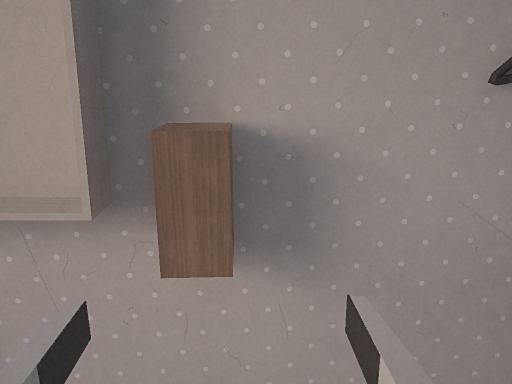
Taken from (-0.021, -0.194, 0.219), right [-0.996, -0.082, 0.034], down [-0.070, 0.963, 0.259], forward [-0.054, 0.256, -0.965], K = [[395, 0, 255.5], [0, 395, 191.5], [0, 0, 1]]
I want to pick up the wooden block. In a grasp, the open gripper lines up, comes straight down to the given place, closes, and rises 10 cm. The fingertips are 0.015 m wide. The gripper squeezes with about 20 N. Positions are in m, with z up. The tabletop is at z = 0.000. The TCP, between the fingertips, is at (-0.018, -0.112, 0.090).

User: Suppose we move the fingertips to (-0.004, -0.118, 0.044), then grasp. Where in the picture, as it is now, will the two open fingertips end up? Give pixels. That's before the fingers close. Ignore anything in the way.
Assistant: (94, 250) and (293, 246)

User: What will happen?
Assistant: The fingers miss it, and close on air.

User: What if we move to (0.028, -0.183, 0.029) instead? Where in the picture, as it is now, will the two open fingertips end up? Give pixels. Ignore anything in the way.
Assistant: (32, 102) and (236, 100)

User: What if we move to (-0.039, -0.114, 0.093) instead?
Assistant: (146, 323) and (405, 316)

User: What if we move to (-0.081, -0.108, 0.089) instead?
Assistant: (259, 336) and (504, 329)

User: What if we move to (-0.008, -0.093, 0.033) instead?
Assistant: (111, 288) and (293, 284)

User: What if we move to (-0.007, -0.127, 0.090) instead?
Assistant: (54, 281) and (320, 274)

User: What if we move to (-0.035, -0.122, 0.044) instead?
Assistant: (160, 246) and (358, 242)

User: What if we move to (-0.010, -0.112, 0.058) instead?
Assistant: (98, 276) and (310, 271)
